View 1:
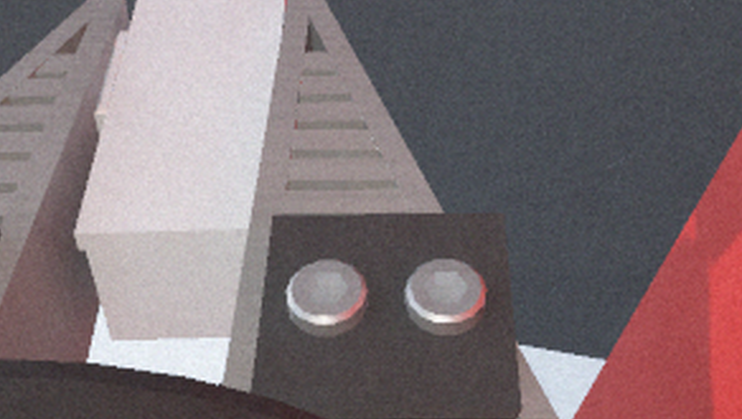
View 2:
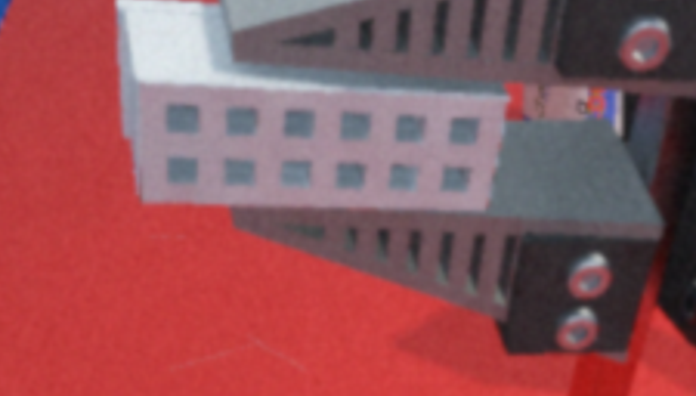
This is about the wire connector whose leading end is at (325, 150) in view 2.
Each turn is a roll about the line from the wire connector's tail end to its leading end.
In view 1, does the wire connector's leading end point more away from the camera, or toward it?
Away

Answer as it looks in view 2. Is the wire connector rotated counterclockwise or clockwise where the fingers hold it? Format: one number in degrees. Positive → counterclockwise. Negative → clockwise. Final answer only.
-2

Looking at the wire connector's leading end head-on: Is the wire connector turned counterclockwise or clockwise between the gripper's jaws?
Clockwise

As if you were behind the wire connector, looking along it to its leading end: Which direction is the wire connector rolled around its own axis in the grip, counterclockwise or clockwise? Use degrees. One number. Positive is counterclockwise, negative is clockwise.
+2
